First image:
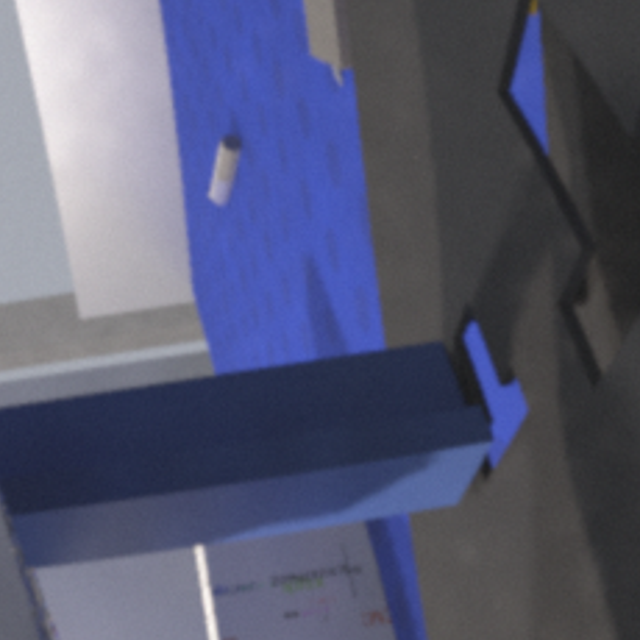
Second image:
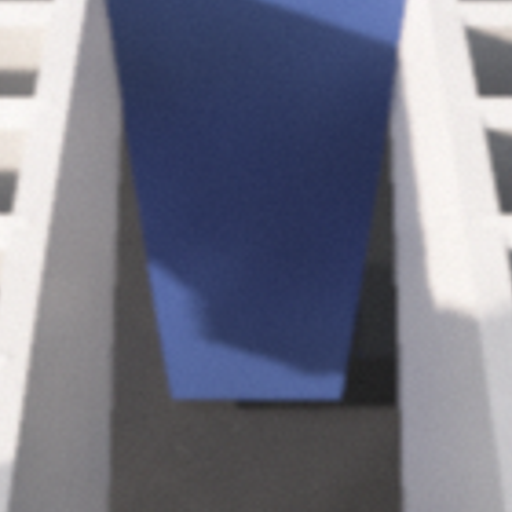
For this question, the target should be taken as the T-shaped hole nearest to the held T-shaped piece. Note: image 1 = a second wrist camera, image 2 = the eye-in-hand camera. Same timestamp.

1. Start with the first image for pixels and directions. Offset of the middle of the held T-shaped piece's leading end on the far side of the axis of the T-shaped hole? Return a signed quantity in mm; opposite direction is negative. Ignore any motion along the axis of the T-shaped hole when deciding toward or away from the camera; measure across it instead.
6.2
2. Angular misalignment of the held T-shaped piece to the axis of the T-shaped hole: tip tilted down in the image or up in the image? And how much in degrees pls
0°
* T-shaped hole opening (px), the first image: (482, 382)
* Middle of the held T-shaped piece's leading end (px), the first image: (459, 412)
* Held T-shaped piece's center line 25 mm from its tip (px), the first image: (272, 442)
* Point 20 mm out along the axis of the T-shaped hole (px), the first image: (328, 406)
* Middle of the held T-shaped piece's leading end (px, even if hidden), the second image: (255, 325)
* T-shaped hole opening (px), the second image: (320, 329)
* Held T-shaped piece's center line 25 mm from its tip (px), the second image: (255, 218)
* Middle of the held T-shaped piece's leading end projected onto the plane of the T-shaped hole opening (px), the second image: (255, 330)
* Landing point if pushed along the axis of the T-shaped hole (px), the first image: (468, 411)
